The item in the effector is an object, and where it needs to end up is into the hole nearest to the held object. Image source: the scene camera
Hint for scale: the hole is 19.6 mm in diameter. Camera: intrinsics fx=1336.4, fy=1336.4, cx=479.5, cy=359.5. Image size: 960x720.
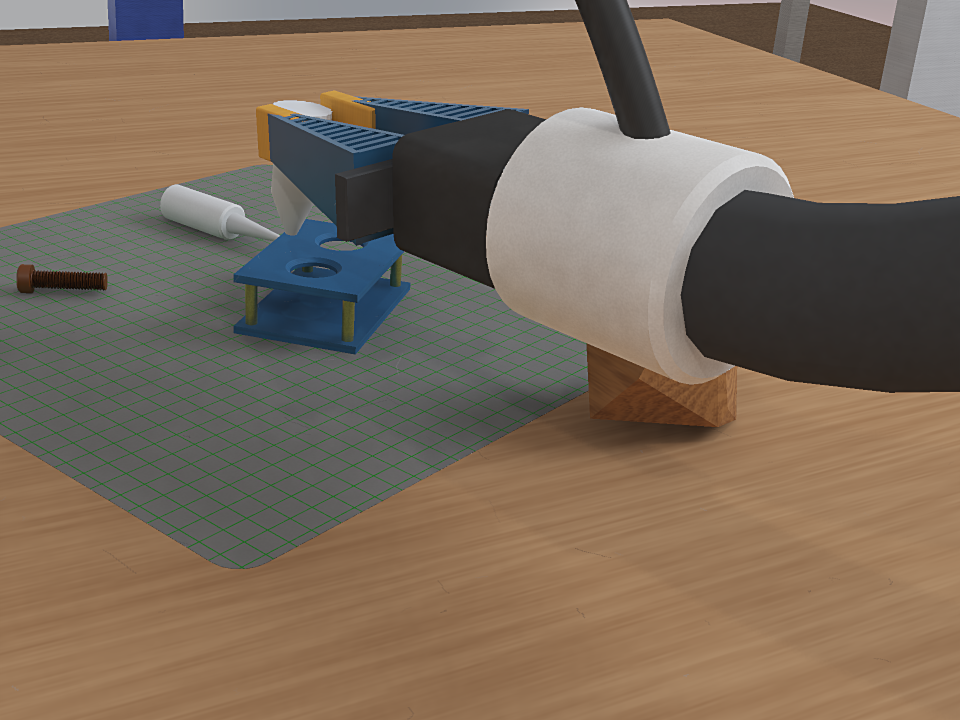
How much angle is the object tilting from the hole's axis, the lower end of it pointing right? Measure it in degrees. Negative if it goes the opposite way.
-4

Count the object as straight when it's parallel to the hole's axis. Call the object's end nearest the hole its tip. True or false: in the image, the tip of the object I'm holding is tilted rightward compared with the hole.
False

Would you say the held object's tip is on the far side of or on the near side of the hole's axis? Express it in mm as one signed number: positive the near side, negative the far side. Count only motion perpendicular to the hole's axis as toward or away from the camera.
7.0

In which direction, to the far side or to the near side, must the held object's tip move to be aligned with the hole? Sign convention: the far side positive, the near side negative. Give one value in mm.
7.0
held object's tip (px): [291, 233]
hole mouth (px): [313, 267]
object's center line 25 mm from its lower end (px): [296, 174]
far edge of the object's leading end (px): [291, 231]
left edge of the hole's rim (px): [290, 266]
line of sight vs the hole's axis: 69°
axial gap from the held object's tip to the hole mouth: 17.2 mm
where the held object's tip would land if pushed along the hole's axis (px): [290, 273]
